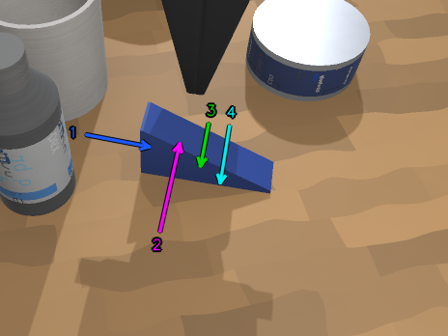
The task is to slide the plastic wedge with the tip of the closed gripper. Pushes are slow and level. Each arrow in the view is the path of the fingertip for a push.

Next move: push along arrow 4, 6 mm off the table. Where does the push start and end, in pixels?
From [229, 126] to [220, 182]

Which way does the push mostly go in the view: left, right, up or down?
down

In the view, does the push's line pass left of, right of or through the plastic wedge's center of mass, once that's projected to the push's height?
Right of it

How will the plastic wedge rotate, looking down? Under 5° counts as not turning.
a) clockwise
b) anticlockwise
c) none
a
